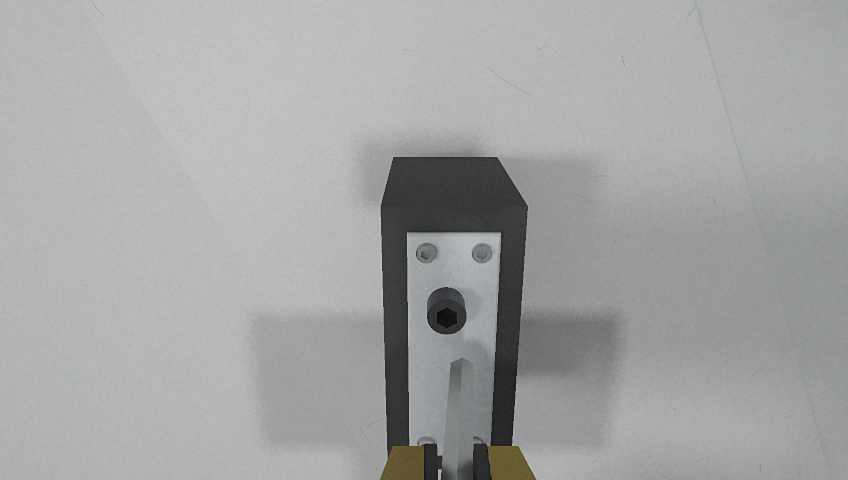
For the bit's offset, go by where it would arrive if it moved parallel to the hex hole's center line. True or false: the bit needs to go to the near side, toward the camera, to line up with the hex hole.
True

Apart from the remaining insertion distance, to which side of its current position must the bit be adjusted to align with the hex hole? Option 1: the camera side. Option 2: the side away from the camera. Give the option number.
1

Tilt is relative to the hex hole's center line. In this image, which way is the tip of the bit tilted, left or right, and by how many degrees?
Right, 4.6 degrees

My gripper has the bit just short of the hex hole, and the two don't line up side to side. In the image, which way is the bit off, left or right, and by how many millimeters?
Right, 2.6 mm

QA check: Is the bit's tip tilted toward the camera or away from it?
The tip is tilted 4.8° away from the camera.

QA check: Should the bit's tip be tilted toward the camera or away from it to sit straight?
The tip should be tilted 4.8° toward the camera.

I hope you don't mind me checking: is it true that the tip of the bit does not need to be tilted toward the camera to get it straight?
No
